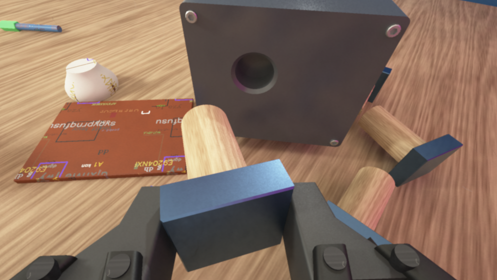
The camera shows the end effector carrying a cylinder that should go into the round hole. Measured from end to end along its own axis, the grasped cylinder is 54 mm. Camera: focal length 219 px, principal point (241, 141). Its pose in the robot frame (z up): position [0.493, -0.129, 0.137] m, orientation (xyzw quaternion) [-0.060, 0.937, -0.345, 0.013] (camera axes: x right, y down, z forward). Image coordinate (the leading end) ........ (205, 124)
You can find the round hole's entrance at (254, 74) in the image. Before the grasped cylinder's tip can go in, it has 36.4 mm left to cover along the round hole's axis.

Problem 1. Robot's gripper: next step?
Tilt the cylinder's tail end 20° left and 13° away from the camera, pivoting on its leading end. Move the cylinder 17.9 mm right and 8.6 mm toward the camera. Then slide it straight in.
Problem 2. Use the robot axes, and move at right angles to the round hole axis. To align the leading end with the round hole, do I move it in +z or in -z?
+z
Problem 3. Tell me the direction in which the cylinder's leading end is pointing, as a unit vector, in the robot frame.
[0.38, -0.91, -0.14]
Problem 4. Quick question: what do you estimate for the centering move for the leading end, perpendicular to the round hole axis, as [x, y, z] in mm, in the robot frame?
[-19.2, 0.0, 4.9]
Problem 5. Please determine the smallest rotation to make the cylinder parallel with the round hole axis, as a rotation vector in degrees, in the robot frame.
[-8, 0, -23]
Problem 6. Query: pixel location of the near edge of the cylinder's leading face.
(206, 104)
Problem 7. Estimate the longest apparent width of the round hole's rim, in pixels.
40 px
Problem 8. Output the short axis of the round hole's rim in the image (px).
35 px
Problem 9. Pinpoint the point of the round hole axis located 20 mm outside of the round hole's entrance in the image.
(250, 97)
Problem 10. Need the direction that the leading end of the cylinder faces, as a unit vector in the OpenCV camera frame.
[-0.27, -0.64, 0.72]
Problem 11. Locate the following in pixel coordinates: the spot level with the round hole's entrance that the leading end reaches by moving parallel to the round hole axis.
(219, 79)
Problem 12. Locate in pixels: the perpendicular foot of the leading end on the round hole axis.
(247, 121)
